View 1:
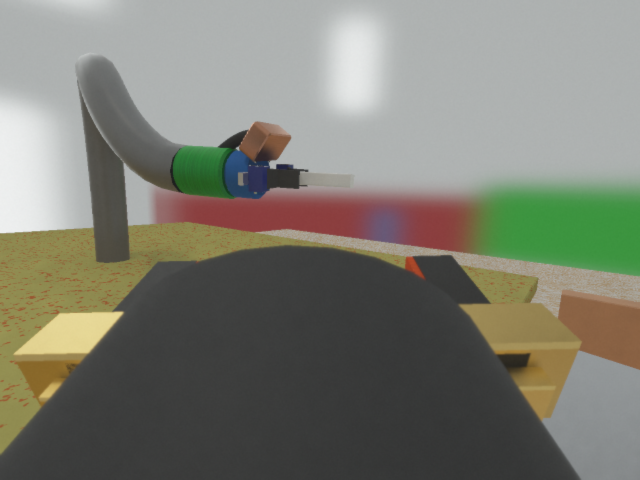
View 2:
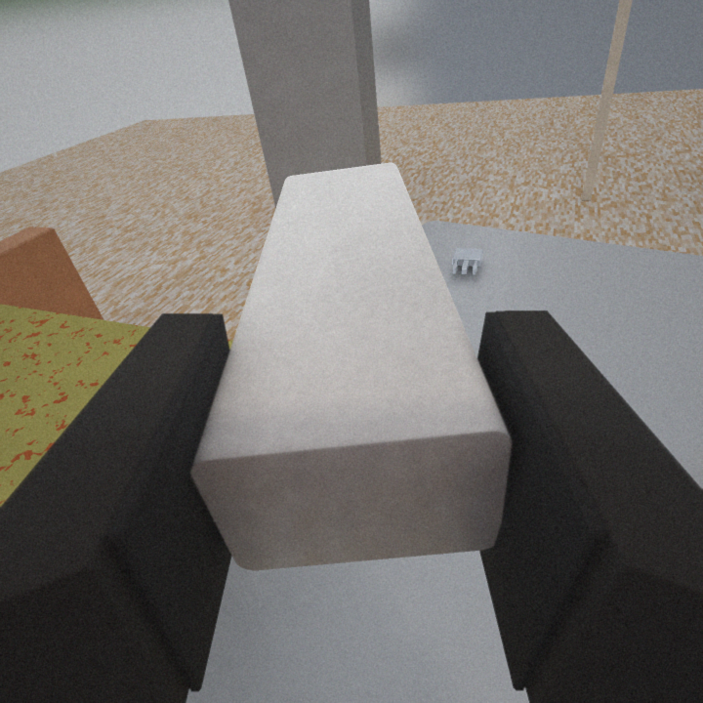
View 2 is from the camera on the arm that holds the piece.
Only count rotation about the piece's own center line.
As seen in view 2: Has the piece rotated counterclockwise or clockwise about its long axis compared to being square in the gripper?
Counterclockwise
